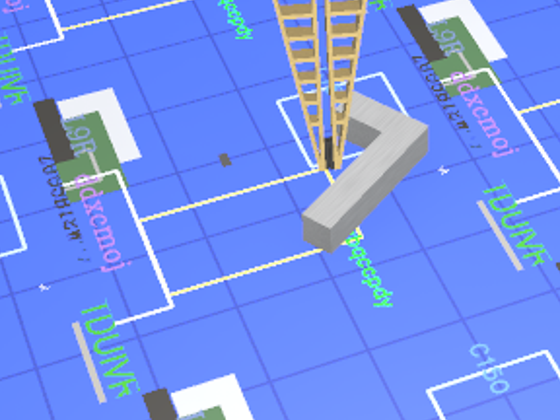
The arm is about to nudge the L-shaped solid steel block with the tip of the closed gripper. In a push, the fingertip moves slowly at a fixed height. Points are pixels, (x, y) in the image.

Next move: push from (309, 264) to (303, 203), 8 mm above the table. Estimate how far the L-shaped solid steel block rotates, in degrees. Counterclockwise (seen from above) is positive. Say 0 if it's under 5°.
-19
